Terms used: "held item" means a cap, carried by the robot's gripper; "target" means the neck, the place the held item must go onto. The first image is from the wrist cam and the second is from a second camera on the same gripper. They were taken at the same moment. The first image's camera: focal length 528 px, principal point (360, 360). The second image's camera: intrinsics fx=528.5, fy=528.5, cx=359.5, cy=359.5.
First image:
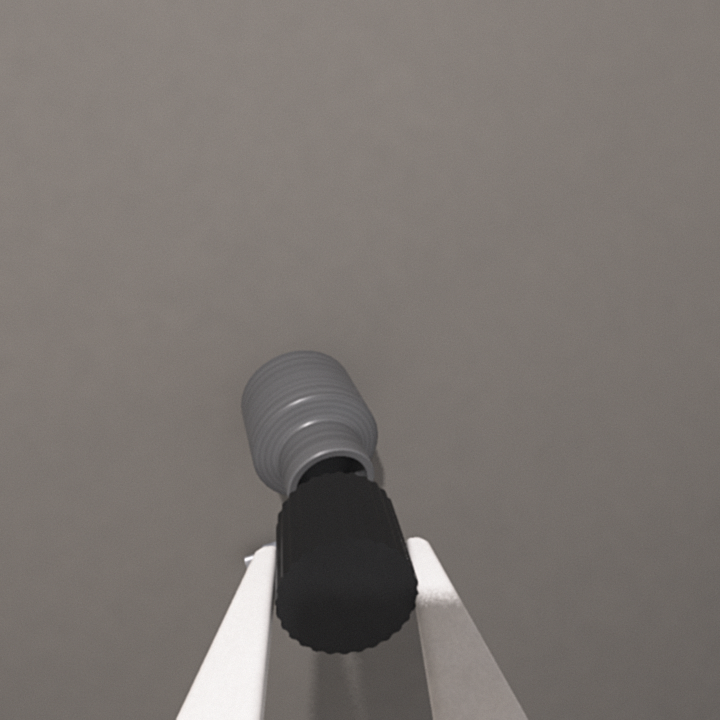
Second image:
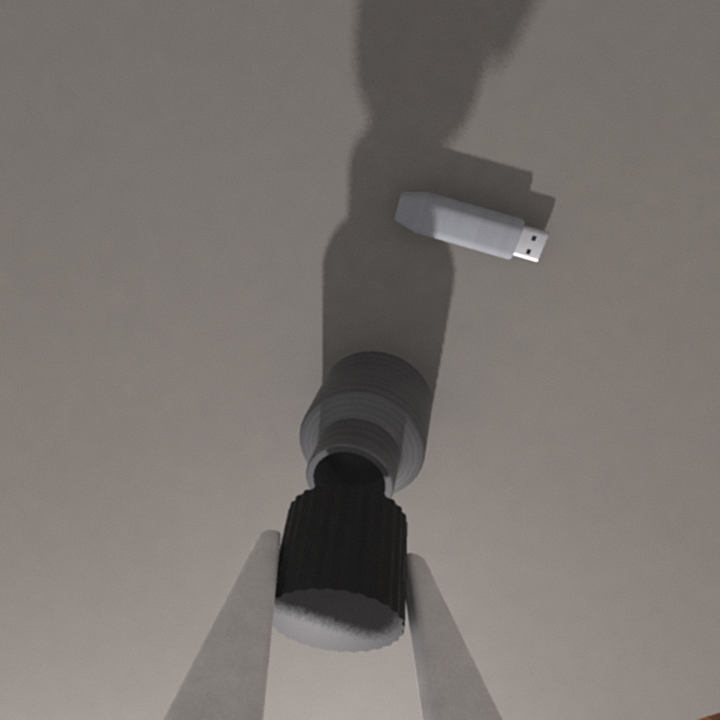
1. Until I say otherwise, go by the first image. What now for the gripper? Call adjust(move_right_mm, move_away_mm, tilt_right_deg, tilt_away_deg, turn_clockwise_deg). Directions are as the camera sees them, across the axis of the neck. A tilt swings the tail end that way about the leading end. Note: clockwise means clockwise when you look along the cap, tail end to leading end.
adjust(2.5, 0.4, 7, 13, 0)
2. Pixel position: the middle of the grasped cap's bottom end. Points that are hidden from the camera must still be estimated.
(336, 524)
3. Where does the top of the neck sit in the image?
(332, 485)
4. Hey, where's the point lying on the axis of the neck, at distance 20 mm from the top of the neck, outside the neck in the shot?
(355, 544)
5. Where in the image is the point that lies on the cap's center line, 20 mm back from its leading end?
(345, 584)
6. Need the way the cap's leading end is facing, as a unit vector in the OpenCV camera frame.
[-0.14, -0.32, 0.94]
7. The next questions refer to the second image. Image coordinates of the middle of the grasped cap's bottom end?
(347, 520)
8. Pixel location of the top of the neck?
(349, 482)
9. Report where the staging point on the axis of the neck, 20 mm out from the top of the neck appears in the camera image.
(330, 539)
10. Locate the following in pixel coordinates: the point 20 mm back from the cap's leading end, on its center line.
(337, 603)
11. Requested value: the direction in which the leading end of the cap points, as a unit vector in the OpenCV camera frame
[0.09, -0.64, 0.76]
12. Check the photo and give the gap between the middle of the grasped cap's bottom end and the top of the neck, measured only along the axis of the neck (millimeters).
12.7 mm
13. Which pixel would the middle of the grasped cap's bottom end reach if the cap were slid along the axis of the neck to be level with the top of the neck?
(358, 485)
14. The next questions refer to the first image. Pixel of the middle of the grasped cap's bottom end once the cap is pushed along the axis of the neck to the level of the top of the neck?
(323, 488)
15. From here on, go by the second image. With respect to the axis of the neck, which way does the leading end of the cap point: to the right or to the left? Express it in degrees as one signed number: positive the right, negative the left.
-9.0
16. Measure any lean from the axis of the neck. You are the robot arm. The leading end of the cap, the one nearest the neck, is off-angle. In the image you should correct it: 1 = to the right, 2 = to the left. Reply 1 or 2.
1
